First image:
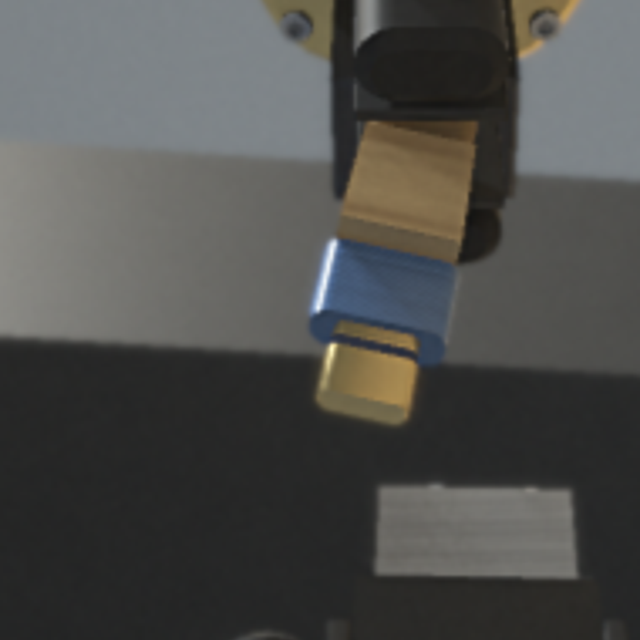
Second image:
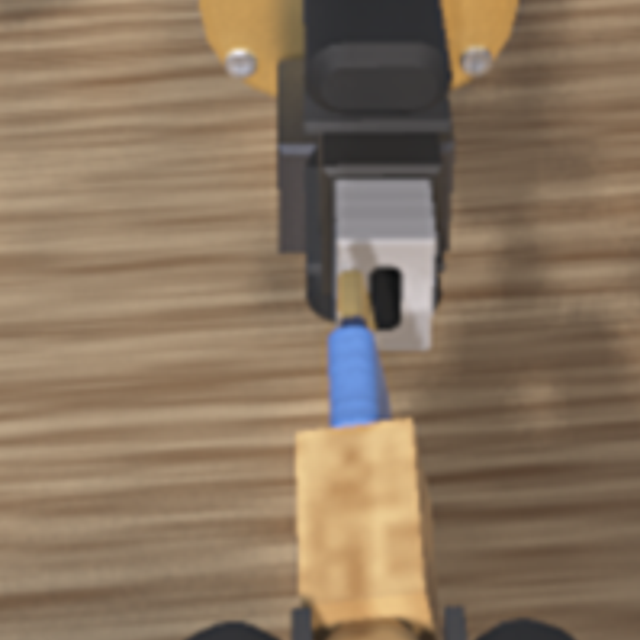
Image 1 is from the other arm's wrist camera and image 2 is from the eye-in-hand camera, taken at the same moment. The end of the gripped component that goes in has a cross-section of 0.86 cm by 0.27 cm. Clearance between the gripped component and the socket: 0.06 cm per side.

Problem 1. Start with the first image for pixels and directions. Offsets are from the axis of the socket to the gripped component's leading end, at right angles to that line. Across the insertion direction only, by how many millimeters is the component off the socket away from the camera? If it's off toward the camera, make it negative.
-4 mm

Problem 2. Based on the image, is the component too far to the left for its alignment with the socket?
Yes

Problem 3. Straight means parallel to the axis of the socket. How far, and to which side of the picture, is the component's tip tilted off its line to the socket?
6° to the left
